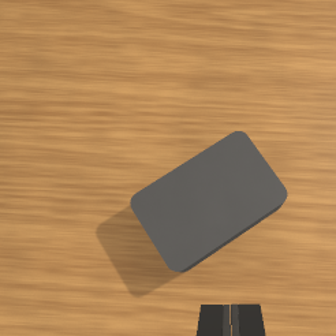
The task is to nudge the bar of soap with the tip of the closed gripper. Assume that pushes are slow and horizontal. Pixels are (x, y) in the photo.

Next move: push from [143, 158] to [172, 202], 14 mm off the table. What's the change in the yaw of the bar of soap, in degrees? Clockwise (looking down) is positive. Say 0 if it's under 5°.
-24
